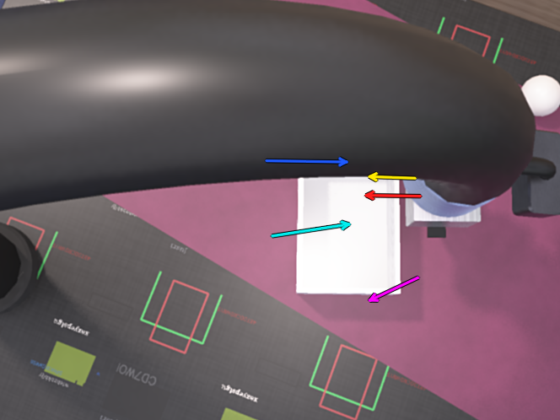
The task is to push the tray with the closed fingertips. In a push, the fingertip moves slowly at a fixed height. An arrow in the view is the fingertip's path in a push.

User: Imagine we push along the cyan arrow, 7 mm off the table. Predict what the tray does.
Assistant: It slides along with almost no turn.
